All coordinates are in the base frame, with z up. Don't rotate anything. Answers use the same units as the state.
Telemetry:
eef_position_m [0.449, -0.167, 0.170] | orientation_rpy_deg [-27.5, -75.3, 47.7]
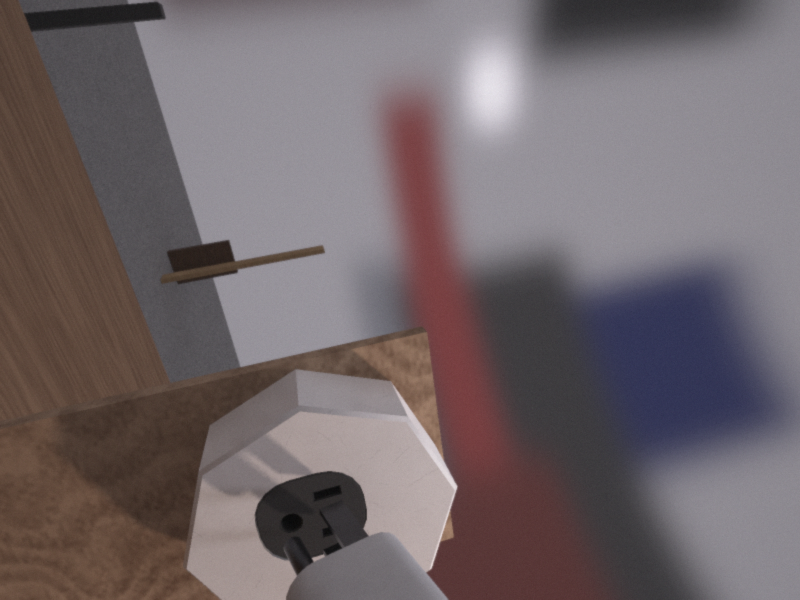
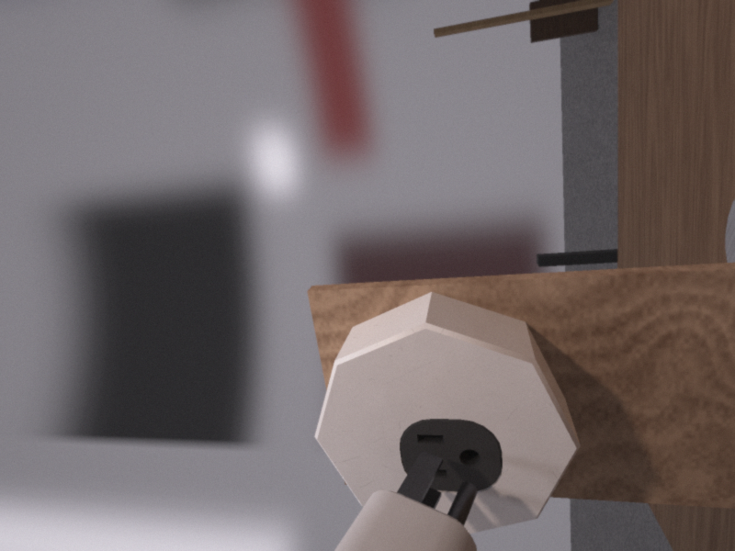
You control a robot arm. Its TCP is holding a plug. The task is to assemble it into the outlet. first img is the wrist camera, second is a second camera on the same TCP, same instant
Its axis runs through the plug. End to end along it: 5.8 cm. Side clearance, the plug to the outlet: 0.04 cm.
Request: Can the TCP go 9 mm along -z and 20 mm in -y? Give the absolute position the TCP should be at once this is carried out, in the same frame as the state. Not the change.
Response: [0.449, -0.187, 0.161]

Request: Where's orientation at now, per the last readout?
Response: [-27.5, -75.3, 47.7]
